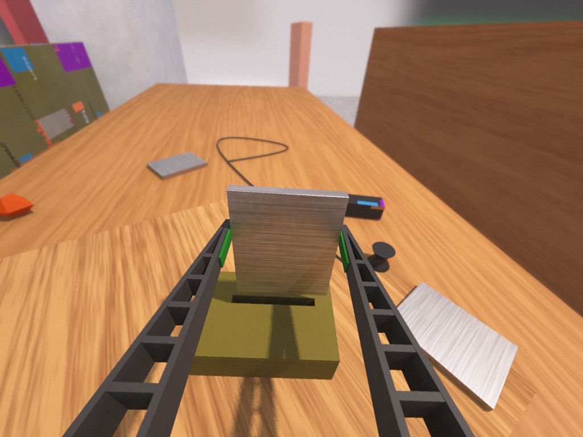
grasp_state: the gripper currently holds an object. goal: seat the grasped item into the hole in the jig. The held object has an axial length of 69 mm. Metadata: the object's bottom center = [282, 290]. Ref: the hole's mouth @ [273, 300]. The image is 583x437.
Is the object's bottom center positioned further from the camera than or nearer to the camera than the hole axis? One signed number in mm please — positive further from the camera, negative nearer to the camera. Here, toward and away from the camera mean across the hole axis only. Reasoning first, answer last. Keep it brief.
Bottom at [282, 290], hole at [273, 300]
Gap along the axis ≈ 13.7 mm
Pushed straight in, it lands at [281, 302]
Its miss has a component of 2.3 px nearer to the camera
Scale that way ≈ 1.38 px/mm
Offset = 2.3 / 1.38 = 1.7 mm
Answer: -1.7
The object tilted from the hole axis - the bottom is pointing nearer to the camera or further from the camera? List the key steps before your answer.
Bottom at [282, 290]
50 mm back along its center line: [286, 224]
If it were straight, that would be at [285, 228]
The difference has a component of 4.2 px further from the camera
At about 1.33 px/mm, that's 4.2 / 1.33 = 3.2 mm
Its upper end leans asin(3.2 / 50) = 4° that way, so its bottom points nearer to the camera
Answer: nearer
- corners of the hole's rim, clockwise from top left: [233, 294], [314, 298], [315, 306], [231, 302]
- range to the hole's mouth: 16.2 cm
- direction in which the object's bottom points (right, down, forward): [-0.06, 0.82, 0.57]
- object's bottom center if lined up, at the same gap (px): [273, 287]
